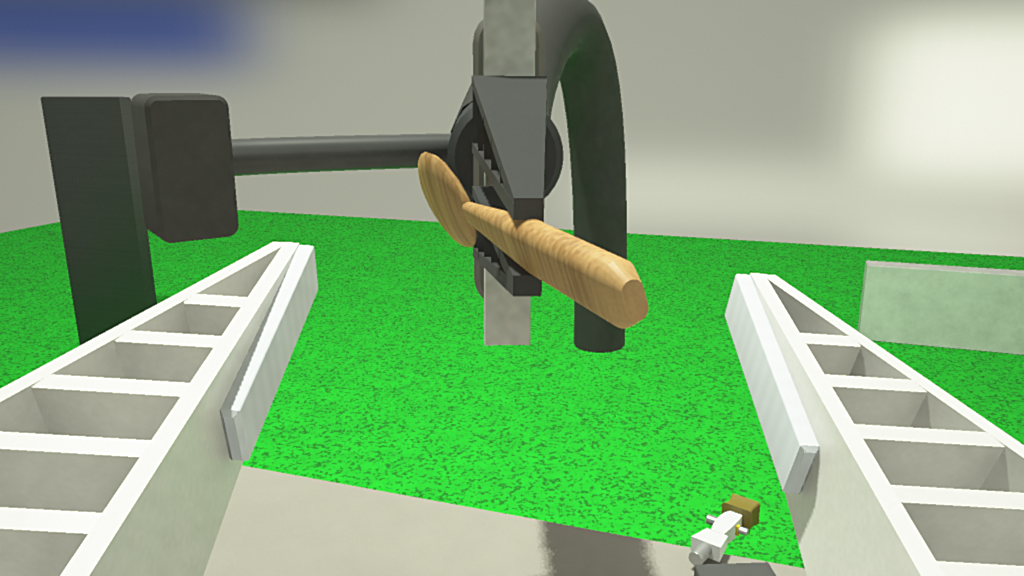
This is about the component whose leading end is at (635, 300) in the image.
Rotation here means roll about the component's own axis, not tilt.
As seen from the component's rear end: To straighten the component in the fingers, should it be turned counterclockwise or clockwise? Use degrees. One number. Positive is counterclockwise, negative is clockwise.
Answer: 19
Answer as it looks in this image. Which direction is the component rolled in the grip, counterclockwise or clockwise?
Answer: counterclockwise
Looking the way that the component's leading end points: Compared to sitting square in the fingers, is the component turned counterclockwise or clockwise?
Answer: clockwise
